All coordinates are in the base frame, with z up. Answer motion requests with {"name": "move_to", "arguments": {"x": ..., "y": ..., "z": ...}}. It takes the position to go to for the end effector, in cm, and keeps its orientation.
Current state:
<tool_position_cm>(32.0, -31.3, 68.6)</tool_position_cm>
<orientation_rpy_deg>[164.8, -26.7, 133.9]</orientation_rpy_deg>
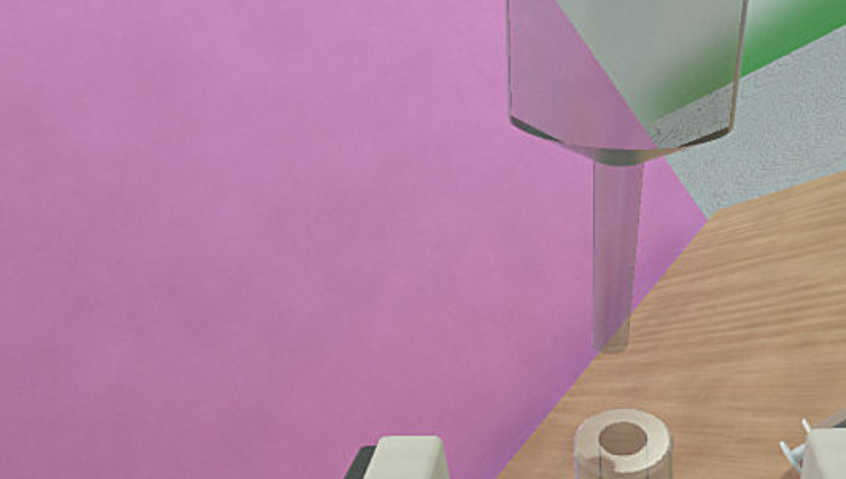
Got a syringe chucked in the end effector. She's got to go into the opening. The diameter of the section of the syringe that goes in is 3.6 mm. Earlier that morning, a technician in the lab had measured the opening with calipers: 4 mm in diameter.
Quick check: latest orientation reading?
[164.8, -26.7, 133.9]
